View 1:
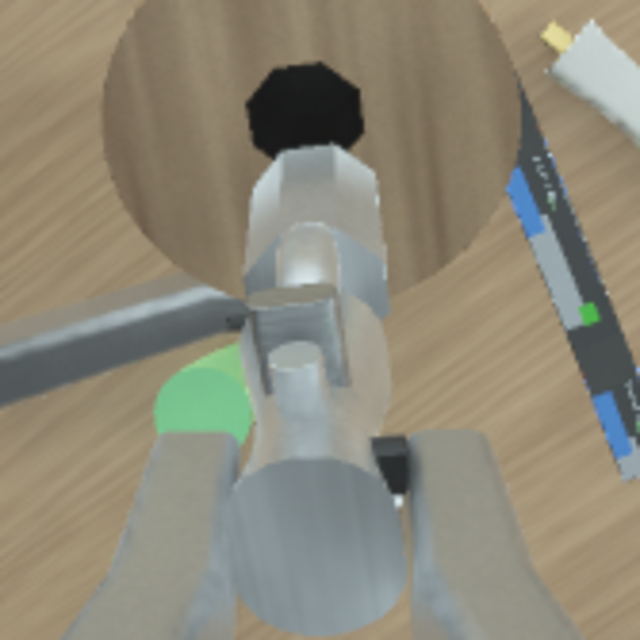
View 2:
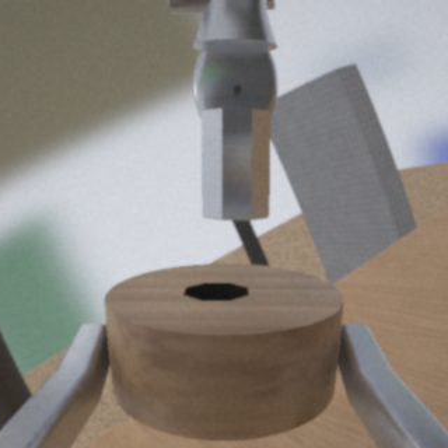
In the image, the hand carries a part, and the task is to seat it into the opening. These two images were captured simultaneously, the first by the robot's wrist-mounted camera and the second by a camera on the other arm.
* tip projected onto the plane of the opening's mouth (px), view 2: (234, 289)
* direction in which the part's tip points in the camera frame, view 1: [0.01, -0.61, 0.79]
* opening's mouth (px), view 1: (305, 117)
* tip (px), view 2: (235, 216)
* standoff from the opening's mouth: 17.9 mm
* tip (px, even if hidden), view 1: (317, 200)
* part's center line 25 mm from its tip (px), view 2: (235, 109)
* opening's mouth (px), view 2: (216, 291)
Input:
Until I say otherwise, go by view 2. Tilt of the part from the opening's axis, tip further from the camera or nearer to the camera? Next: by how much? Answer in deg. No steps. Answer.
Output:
0.0 degrees
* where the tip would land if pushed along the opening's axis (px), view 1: (317, 146)
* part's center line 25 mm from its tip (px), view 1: (317, 296)
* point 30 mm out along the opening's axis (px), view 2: (216, 164)
